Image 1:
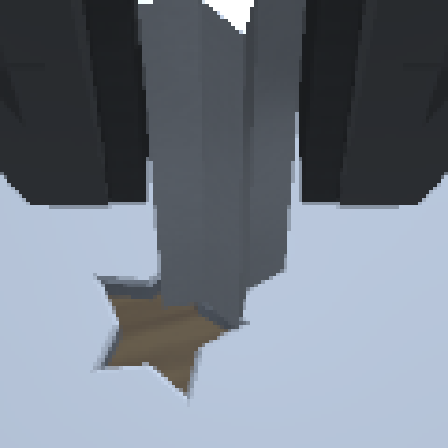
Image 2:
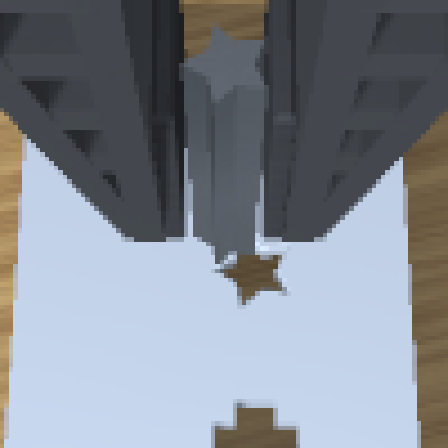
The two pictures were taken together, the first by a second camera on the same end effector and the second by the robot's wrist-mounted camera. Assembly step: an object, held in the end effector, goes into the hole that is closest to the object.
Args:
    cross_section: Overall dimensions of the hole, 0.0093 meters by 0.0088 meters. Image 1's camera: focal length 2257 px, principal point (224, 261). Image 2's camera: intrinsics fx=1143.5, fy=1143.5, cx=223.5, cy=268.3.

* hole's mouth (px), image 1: (162, 323)
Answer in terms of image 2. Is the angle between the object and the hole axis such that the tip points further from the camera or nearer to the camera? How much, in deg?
0°
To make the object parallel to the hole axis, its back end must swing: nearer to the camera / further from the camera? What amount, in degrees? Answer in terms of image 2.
0°
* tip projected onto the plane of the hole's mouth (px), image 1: (218, 326)
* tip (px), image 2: (227, 236)
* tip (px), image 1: (217, 269)
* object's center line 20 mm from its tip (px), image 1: (216, 137)
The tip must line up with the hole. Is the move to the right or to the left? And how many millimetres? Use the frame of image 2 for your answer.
right, 3.5 mm
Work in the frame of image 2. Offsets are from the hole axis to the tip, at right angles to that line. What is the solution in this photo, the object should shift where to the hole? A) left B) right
B
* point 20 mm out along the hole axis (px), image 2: (259, 207)
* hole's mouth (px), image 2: (254, 268)
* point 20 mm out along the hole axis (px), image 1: (153, 210)
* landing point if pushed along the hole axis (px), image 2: (226, 267)
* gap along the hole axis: 10.8 mm
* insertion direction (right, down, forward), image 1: [0.00, 0.33, 0.94]
